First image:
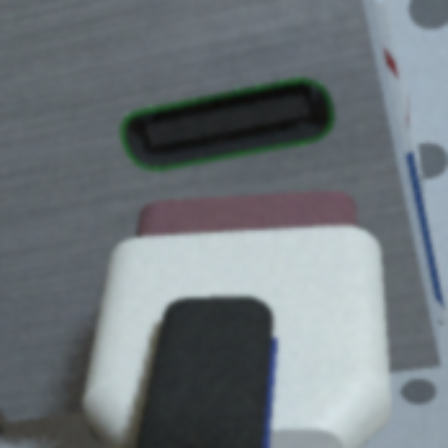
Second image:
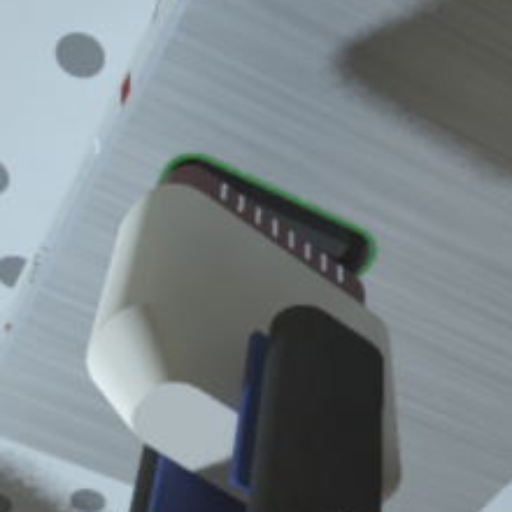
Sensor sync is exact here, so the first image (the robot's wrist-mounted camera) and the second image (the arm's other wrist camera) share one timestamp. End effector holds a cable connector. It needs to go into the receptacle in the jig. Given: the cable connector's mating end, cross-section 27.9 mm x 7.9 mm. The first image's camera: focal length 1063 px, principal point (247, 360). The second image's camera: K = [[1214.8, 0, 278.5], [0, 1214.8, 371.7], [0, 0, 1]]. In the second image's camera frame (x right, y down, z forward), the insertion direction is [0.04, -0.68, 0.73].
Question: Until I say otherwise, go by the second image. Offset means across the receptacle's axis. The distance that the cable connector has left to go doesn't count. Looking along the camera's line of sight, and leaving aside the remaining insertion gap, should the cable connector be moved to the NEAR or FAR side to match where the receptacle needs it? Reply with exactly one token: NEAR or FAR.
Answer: FAR

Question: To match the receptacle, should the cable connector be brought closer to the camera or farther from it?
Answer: Farther

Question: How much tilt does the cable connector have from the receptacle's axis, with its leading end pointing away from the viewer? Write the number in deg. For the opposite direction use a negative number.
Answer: 6.7

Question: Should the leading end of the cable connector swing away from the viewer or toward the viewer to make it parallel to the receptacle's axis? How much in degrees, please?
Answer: Toward, 6.7°

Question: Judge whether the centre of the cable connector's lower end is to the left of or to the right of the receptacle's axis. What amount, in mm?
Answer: Left, 0.5 mm

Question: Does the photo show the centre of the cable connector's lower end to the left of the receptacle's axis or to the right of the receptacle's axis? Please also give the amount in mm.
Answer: Left, 0.5 mm

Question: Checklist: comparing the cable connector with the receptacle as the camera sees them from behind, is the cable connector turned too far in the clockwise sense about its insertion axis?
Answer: Yes

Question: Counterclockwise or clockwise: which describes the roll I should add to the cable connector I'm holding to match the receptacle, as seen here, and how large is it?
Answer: Counterclockwise, 10.0°.

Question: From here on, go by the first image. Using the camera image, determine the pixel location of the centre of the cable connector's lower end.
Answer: (247, 218)

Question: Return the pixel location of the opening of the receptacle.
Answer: (225, 126)

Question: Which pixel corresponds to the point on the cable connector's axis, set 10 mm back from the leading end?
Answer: (244, 270)

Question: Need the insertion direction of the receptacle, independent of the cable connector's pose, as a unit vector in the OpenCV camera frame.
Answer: [0.11, -0.67, 0.73]

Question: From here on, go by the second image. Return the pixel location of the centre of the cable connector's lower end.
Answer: (262, 247)

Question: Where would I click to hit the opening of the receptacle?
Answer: (268, 221)

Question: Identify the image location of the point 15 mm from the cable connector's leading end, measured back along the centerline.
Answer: (256, 319)

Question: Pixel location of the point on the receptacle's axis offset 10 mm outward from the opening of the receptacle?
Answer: (264, 269)

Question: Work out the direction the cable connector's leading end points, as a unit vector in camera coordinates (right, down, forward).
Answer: [0.03, -0.59, 0.81]

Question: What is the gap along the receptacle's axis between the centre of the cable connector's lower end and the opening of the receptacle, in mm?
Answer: 14.4 mm

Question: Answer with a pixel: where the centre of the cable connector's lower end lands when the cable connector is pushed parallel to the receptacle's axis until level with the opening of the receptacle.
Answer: (268, 177)

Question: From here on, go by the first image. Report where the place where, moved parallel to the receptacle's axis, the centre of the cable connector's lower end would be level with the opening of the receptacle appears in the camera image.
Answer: (259, 158)

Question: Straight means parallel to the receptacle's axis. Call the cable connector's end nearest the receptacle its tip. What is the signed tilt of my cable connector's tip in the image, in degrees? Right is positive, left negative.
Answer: -5.0°

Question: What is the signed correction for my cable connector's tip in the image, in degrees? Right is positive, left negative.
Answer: 5.0°

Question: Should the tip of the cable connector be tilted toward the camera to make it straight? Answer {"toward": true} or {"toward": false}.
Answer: {"toward": false}

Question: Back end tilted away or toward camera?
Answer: away
